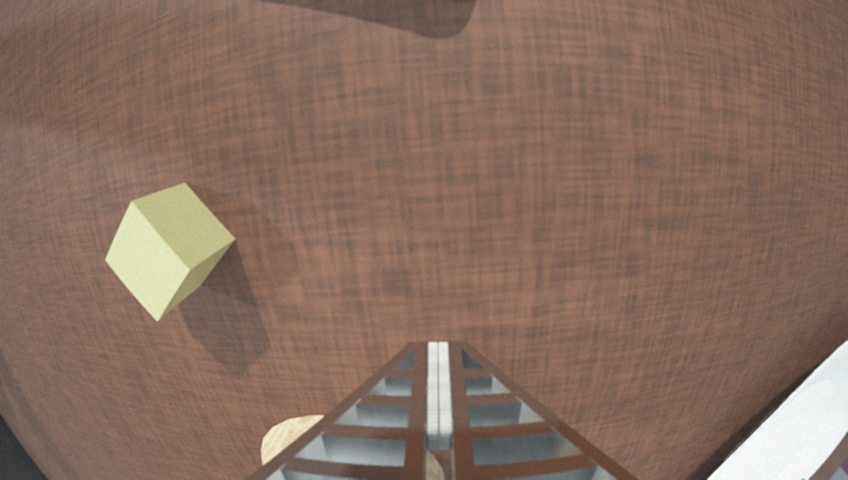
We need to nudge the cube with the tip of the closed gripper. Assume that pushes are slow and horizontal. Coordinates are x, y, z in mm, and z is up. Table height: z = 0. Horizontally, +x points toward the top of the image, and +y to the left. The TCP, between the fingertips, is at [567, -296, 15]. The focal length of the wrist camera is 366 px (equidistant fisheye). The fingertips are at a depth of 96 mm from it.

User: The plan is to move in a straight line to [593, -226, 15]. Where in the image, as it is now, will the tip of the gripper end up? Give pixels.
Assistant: [190, 257]

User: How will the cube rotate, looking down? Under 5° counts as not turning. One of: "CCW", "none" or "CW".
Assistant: CCW

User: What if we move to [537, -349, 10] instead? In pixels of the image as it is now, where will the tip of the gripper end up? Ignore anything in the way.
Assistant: [589, 405]

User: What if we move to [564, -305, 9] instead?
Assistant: [468, 347]
